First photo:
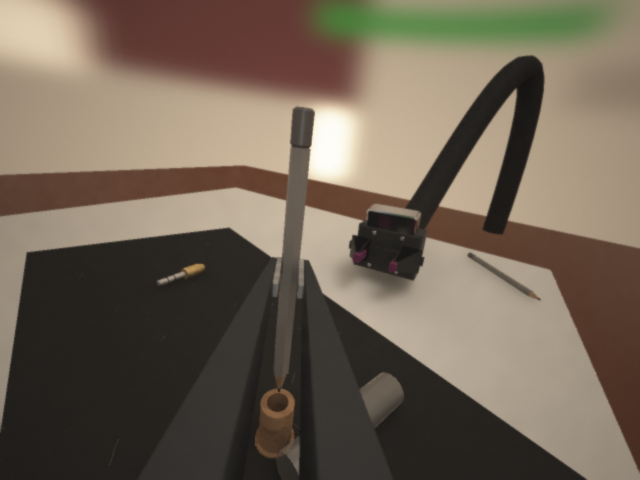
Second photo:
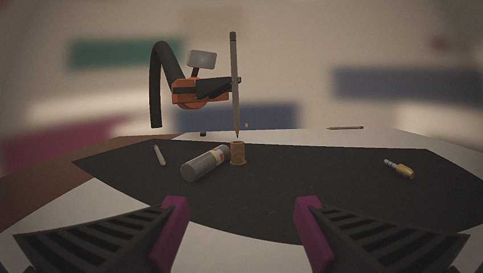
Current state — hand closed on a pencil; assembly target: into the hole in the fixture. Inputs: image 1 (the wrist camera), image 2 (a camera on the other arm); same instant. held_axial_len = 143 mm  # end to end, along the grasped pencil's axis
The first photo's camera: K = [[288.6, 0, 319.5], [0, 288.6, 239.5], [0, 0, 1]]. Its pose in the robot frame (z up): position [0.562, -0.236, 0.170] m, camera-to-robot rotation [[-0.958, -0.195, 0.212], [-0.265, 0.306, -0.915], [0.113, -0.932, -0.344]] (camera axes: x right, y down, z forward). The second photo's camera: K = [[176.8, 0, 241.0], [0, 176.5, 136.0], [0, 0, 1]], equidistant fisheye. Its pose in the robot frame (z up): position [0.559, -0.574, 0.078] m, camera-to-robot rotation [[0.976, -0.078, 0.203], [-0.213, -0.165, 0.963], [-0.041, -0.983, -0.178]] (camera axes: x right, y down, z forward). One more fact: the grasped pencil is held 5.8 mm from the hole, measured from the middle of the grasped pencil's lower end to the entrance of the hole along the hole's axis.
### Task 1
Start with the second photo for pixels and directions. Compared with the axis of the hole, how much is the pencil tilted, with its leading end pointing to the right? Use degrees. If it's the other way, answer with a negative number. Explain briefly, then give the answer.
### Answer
Leading end at [237, 138]
50 mm back along its center line: [235, 99]
If it were straight, that would be at [235, 99]
The difference has a component of 0.2 px to the left
At about 0.78 px/mm, that's 0.2 / 0.78 = 0.3 mm
Its upper end leans asin(0.3 / 50) = 0° that way
Answer: 0
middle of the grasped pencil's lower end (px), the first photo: [278, 391]
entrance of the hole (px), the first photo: [277, 402]
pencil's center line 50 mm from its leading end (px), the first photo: [285, 315]
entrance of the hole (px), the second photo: [237, 142]
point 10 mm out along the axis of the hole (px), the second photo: [236, 134]
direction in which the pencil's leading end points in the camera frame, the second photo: [0.05, 0.98, 0.17]
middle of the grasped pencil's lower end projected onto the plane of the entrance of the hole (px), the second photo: [237, 142]
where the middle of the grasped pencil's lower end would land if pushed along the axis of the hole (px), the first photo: [278, 399]
